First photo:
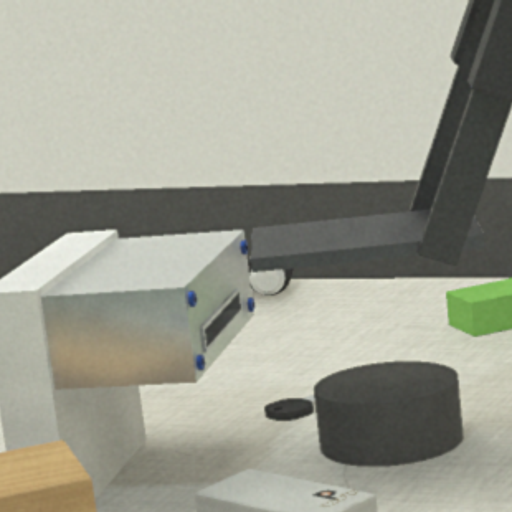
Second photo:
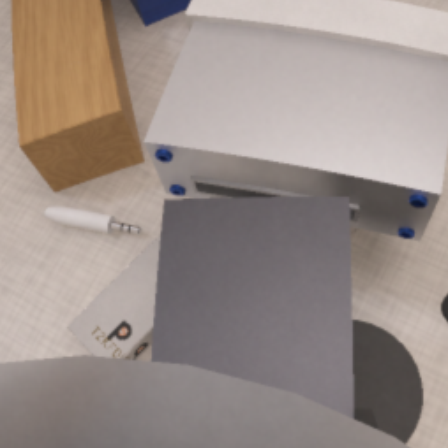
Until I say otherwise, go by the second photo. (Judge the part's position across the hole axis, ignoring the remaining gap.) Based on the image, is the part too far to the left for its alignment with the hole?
Yes
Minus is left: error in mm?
-4.8 mm
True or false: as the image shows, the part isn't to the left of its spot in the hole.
False
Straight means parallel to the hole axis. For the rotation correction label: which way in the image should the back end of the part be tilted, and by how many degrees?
Left, 12°
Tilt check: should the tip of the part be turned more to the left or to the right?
right
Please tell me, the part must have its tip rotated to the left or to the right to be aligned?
To the right.
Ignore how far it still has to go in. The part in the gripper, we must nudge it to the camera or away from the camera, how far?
Away from the camera, 24.0 mm.
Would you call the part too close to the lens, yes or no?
Yes
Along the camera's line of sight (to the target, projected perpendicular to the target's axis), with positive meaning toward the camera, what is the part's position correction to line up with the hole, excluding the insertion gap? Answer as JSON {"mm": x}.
{"mm": -24.0}
